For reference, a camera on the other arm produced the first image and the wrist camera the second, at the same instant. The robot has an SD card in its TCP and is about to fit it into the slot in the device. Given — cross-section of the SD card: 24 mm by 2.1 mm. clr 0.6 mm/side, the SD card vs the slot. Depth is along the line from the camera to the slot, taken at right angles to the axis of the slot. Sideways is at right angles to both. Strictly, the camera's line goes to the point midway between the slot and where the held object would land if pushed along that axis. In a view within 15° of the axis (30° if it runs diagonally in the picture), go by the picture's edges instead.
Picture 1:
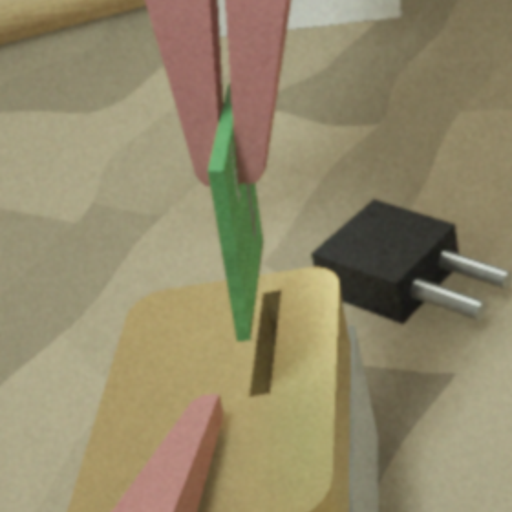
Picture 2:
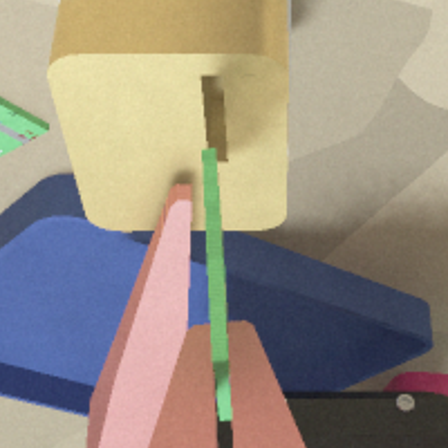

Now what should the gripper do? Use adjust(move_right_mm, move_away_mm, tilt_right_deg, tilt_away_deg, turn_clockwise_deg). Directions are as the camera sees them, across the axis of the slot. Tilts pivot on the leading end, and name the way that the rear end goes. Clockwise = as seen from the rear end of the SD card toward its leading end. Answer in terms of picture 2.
adjust(0.0, -1.0, -5, -1, 0)
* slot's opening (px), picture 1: (266, 339)
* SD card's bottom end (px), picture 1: (251, 289)
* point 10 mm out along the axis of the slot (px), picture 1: (254, 294)
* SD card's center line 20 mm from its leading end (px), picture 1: (235, 189)
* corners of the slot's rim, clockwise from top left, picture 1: (262, 292), (281, 289), (270, 393), (248, 397)
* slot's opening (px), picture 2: (215, 120)
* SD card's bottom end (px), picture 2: (212, 188)
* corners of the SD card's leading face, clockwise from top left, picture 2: (201, 148), (215, 147), (222, 223), (209, 224)
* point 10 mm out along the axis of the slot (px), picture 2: (212, 174)
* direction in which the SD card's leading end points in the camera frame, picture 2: [-0.10, -0.79, 0.61]
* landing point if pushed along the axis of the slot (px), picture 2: (215, 124)
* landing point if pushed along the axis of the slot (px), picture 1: (265, 343)

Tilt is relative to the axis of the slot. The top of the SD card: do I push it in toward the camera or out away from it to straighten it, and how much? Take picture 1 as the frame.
Out away from the camera, 2 degrees
